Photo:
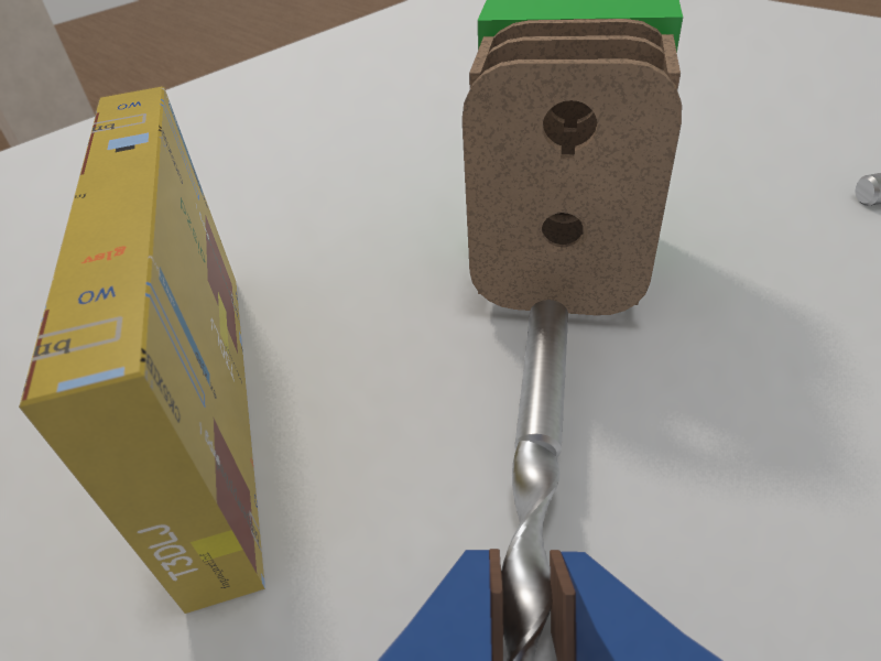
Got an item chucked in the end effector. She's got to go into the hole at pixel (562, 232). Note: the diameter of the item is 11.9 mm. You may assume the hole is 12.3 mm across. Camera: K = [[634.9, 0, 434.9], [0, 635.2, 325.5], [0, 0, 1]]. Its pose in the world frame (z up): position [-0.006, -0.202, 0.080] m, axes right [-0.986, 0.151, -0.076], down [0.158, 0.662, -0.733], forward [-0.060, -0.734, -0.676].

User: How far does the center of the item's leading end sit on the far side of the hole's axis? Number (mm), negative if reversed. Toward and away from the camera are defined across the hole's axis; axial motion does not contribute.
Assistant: 23.8
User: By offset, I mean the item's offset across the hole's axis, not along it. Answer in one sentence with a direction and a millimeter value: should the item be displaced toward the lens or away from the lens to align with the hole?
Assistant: It should be displaced 23.8 mm toward the lens.
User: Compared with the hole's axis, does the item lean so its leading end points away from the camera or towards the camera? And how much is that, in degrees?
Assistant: Towards, 0.6°
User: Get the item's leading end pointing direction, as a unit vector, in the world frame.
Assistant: [-0.33, -0.94, 0.01]
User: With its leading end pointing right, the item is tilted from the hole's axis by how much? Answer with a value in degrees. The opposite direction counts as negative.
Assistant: -0.8
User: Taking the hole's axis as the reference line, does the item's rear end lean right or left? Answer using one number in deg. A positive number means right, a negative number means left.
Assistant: 0.8
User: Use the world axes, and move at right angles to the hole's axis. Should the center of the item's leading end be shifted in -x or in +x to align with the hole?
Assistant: -x
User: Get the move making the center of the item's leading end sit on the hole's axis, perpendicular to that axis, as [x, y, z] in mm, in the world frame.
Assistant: [-2.0, 0.7, 23.7]
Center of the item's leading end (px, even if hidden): (549, 311)
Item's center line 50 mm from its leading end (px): (538, 440)
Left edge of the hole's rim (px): (541, 231)
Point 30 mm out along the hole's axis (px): (555, 297)
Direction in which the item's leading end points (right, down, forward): [0.18, -0.68, 0.71]
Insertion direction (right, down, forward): [0.20, -0.68, 0.71]
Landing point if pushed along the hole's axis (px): (551, 293)
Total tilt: 1.0°
